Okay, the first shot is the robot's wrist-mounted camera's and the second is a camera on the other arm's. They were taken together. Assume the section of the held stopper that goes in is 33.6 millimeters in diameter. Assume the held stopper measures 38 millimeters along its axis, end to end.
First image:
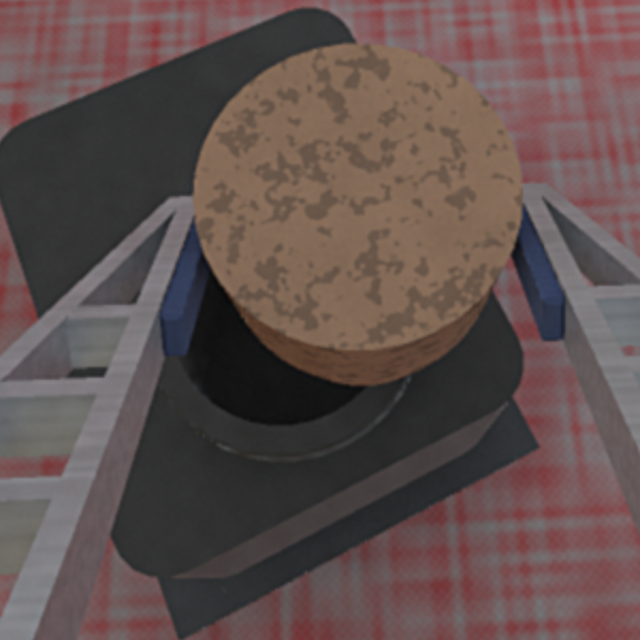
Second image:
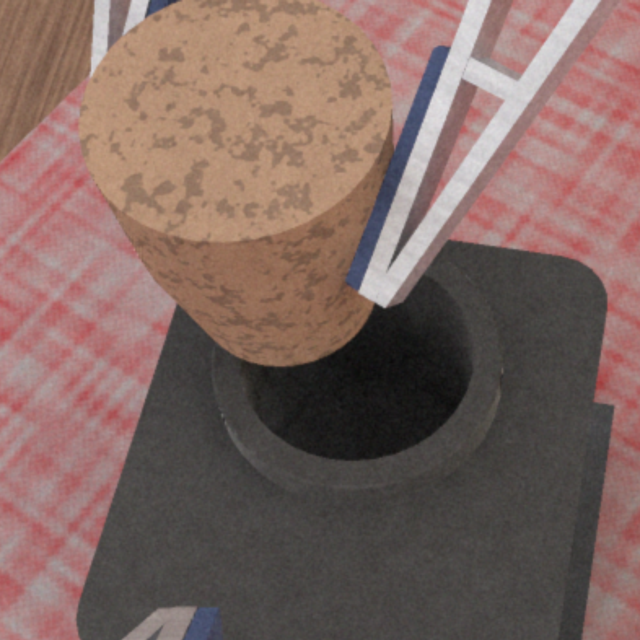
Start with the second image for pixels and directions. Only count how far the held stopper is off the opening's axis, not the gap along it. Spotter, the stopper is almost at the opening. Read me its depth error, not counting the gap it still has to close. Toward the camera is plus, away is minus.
-9 mm
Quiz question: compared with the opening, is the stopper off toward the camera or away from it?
Away from it
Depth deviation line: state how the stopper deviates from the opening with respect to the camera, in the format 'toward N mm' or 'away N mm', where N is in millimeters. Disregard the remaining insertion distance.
away 9 mm
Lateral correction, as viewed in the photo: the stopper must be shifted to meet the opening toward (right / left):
Right
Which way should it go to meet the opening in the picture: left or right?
Right
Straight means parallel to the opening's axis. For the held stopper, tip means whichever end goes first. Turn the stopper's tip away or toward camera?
toward
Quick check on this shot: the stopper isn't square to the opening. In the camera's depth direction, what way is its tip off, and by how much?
Away from the camera, 2°
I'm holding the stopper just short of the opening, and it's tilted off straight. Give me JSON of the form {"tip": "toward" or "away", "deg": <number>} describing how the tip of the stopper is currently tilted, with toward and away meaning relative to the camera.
{"tip": "away", "deg": 2}
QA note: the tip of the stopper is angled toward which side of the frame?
Right
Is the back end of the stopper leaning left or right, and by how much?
Left, 2°
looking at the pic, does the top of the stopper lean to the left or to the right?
left
